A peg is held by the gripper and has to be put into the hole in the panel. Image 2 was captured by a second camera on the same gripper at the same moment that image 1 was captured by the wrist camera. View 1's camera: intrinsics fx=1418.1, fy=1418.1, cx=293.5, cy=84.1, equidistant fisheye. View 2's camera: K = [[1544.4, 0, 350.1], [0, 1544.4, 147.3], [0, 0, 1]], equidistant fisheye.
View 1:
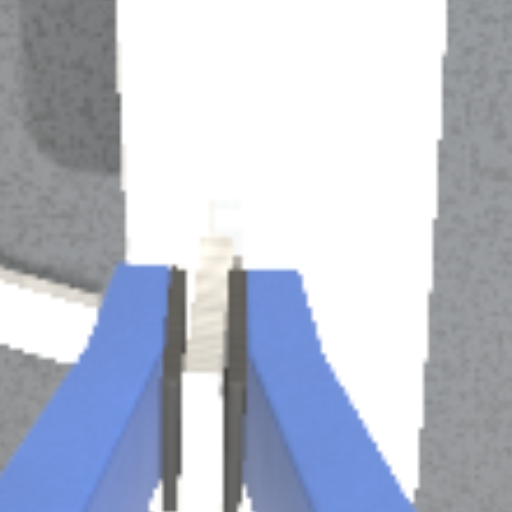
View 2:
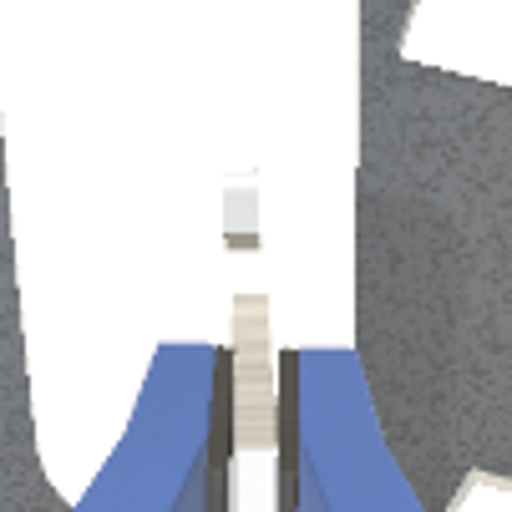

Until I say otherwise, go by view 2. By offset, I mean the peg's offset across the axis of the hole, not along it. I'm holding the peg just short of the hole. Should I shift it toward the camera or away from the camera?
I should shift it toward the camera.
